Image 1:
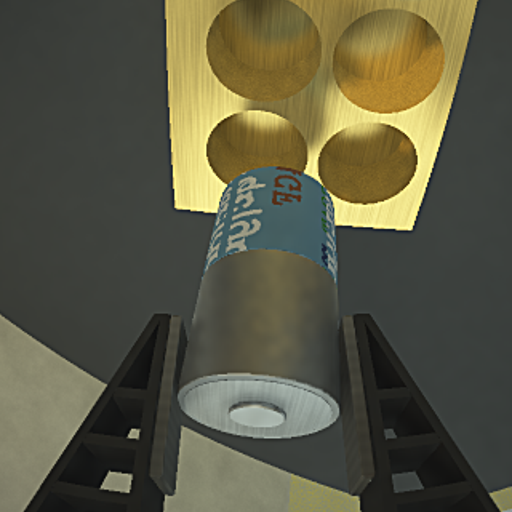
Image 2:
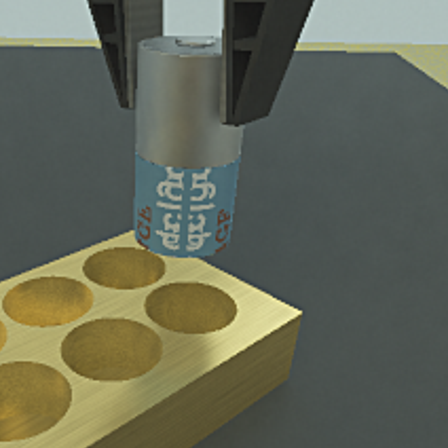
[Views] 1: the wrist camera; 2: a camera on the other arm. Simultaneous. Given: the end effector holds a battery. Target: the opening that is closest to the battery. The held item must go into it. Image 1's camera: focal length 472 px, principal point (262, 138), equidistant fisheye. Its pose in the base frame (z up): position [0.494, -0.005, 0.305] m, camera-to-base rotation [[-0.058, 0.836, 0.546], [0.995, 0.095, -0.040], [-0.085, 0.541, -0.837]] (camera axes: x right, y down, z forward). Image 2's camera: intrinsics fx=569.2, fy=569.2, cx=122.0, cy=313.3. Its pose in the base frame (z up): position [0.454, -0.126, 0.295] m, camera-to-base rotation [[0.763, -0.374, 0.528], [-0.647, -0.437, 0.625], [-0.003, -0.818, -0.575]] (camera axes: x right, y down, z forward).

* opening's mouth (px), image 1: (256, 155)
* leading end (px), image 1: (276, 211)
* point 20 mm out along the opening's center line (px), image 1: (250, 194)
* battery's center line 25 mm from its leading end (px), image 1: (270, 278)
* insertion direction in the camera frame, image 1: [0.09, -0.54, 0.84]
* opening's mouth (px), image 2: (190, 306)
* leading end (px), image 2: (181, 236)
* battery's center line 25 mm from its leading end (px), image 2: (186, 165)
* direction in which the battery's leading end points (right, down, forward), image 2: [-0.01, 0.82, 0.57]
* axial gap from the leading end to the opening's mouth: 24.5 mm
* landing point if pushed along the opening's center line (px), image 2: (177, 295)
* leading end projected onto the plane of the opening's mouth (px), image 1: (281, 161)
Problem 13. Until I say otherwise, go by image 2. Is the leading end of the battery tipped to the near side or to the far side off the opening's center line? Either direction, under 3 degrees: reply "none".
none
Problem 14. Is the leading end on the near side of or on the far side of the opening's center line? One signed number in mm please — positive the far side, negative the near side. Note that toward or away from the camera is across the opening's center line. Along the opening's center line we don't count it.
6.7
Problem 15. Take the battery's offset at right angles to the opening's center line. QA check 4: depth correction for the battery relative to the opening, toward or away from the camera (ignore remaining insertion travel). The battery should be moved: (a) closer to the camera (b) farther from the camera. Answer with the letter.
a
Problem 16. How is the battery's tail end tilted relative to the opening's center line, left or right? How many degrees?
0 degrees
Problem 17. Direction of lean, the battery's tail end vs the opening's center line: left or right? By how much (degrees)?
0 degrees
